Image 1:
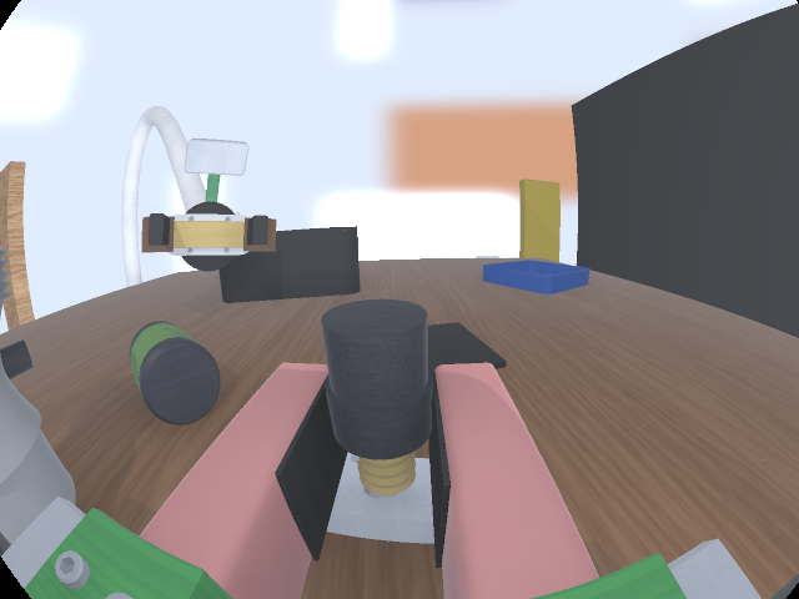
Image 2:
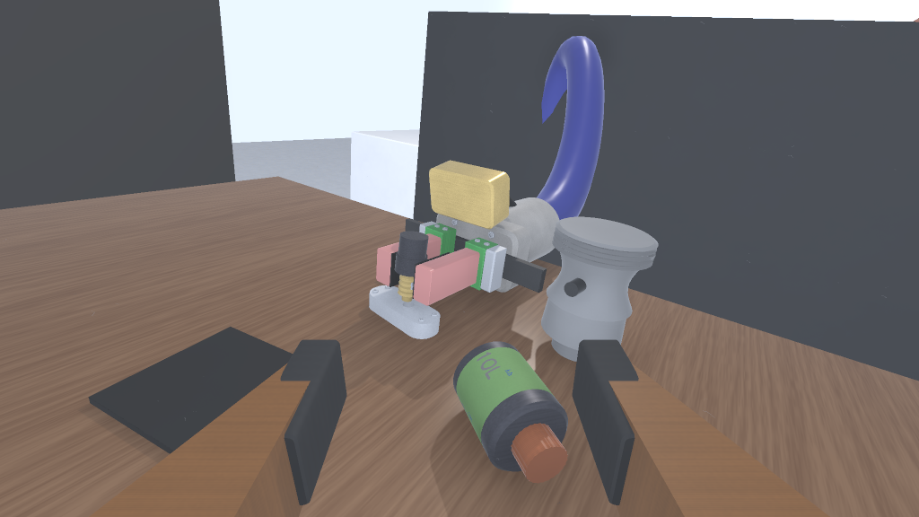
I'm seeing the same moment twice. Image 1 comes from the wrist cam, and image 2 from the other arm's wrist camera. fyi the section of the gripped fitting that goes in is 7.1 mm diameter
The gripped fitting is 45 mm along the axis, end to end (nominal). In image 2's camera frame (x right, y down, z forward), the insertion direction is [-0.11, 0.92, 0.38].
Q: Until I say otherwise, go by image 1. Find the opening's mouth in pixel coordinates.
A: x=378, y=487
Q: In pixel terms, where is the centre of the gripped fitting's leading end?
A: x=388, y=485
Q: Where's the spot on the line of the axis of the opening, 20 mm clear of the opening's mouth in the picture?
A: x=372, y=428
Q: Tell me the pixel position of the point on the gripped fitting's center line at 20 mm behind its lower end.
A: x=382, y=427
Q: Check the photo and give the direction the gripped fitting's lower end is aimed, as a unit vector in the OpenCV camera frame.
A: [0.02, 0.96, 0.27]
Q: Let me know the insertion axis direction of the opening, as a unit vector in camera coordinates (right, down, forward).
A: [0.02, 0.98, 0.22]
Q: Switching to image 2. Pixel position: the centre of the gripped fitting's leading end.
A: x=406, y=299
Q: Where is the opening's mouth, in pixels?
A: x=408, y=304
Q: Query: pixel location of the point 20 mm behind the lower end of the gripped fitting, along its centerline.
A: x=410, y=271
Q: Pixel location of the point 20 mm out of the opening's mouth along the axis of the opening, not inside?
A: x=410, y=277
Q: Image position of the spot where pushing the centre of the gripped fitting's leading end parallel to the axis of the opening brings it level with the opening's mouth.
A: x=406, y=302
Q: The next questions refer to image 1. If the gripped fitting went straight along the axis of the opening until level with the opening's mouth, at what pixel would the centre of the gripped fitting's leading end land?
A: x=389, y=491
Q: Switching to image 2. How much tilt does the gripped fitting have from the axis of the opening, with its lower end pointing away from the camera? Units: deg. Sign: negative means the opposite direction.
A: -2
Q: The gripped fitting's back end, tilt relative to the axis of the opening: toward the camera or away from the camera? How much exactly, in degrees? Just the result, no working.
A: Away, 2°
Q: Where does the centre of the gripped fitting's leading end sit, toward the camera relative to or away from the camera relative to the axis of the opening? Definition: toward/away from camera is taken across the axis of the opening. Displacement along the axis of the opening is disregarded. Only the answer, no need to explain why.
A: Away
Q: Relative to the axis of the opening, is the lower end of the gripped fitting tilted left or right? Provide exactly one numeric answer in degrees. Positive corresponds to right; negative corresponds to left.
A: -2
